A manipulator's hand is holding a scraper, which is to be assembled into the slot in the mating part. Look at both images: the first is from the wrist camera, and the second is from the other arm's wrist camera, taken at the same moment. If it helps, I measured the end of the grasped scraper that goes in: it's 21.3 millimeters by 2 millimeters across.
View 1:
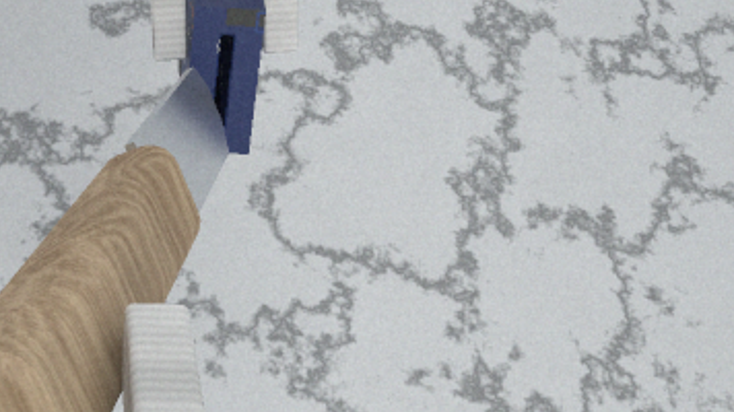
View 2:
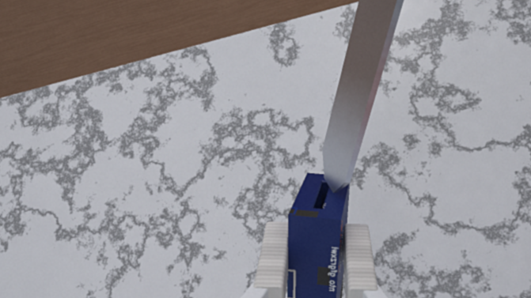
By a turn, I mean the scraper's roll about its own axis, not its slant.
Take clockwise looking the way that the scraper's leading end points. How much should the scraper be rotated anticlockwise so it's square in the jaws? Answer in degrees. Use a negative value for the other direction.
-27
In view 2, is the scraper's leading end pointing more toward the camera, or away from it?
Away
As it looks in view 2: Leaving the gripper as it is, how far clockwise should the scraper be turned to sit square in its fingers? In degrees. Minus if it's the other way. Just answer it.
27
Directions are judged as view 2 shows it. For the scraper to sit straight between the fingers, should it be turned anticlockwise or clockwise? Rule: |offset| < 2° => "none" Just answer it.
Clockwise
